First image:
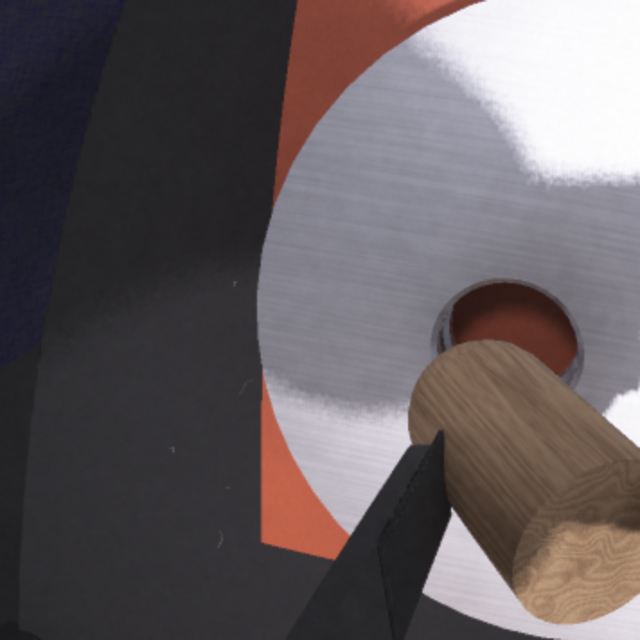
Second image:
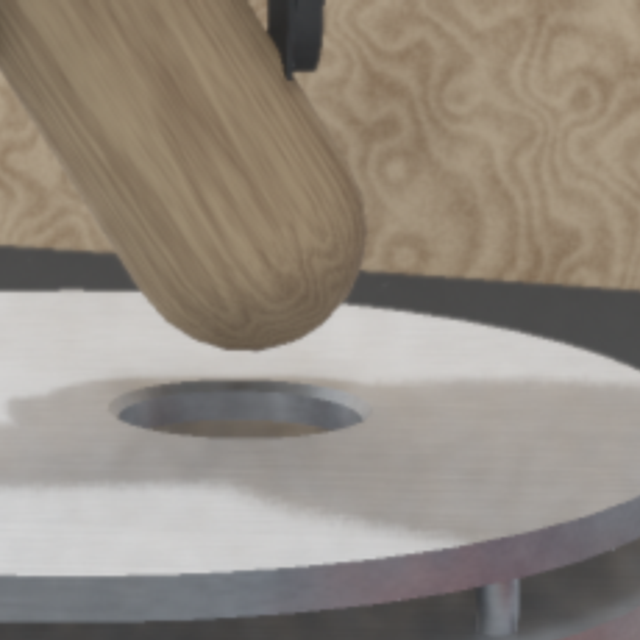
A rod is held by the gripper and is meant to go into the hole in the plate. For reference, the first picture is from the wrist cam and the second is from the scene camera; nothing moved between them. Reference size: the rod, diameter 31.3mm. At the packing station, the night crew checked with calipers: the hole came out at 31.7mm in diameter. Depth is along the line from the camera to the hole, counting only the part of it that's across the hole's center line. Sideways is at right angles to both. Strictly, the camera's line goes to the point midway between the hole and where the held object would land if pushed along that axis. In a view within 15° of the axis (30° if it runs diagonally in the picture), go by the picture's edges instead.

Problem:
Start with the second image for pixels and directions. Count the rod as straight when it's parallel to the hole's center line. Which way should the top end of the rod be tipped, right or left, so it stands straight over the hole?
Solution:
It should be tipped right.

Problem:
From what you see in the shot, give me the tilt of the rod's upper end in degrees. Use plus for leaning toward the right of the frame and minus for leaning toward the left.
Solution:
-33°

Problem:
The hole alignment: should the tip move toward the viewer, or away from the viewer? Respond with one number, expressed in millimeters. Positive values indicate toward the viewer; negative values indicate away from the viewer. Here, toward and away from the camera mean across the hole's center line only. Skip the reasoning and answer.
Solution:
+5.3

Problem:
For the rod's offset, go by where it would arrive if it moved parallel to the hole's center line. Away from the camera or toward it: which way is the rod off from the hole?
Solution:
away
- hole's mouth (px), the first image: (506, 353)
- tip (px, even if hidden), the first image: (457, 386)
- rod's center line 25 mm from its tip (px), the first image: (507, 442)
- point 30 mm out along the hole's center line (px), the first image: (485, 409)
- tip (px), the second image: (308, 330)
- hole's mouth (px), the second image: (240, 408)
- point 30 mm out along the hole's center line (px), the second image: (242, 176)
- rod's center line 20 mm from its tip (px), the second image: (226, 199)
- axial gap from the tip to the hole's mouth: 9.2 mm
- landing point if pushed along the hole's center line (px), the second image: (307, 399)
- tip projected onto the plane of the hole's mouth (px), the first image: (465, 370)

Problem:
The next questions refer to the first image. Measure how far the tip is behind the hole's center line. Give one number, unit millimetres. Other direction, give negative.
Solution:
+7.6

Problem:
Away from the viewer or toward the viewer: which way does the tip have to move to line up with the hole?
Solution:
toward
